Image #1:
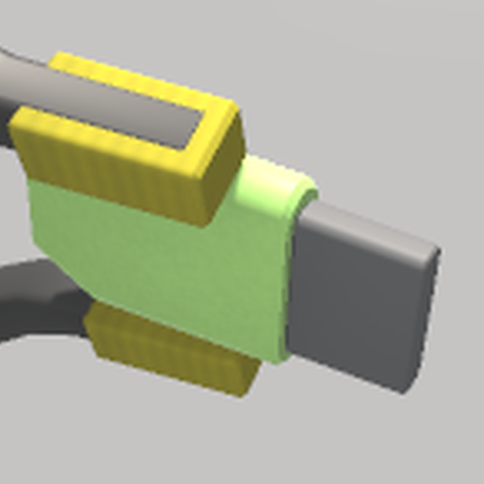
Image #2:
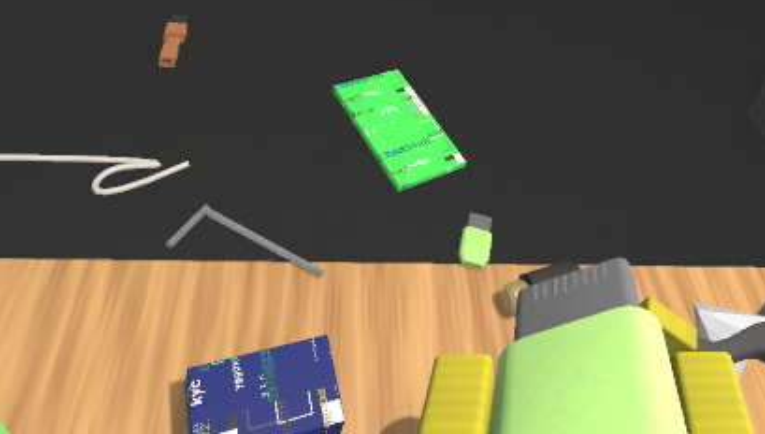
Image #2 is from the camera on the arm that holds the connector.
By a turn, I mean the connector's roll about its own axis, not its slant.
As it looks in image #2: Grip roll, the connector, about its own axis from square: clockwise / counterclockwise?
counterclockwise
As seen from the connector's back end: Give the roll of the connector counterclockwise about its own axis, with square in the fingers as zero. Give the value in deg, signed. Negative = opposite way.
18
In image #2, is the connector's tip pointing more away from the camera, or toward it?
away
